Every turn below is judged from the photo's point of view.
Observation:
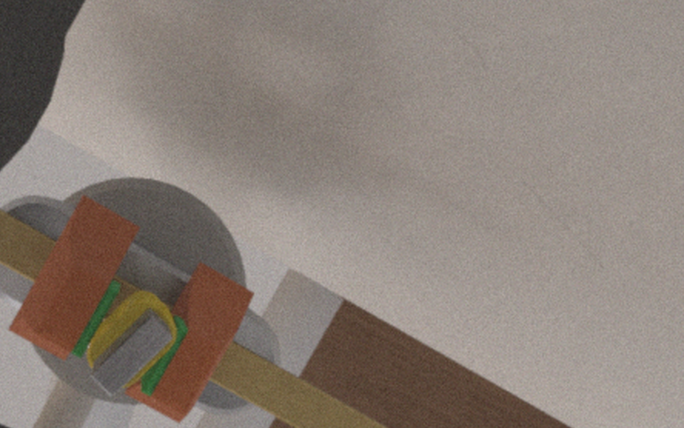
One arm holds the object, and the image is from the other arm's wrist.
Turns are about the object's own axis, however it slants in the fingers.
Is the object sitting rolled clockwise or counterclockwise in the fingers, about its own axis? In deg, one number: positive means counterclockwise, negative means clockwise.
-16
